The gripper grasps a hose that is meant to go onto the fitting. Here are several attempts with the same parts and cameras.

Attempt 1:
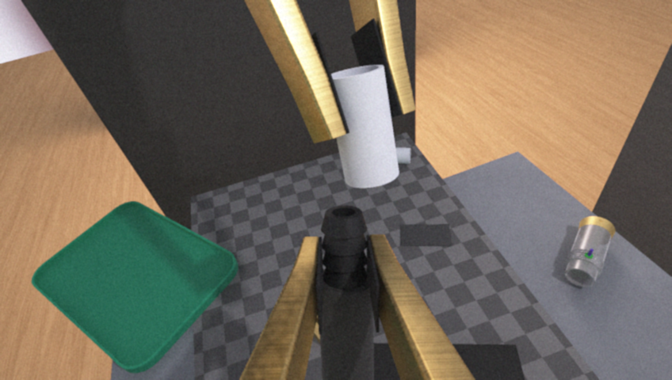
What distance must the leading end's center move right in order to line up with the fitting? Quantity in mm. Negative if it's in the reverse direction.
-10.8
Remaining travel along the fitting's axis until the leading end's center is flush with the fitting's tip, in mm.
10.0 mm

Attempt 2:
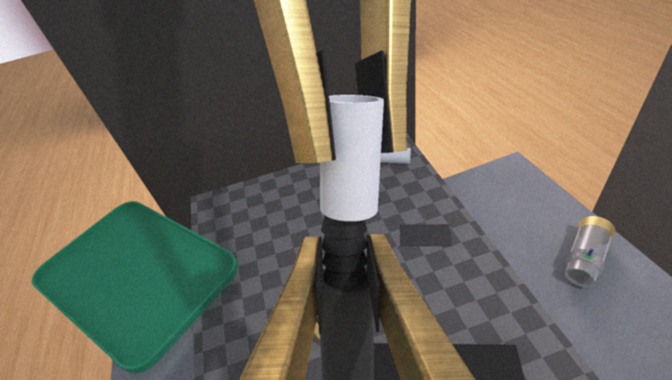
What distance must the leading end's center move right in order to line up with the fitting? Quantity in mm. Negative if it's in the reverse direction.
-1.9
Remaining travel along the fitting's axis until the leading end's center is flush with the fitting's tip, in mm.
1.2 mm
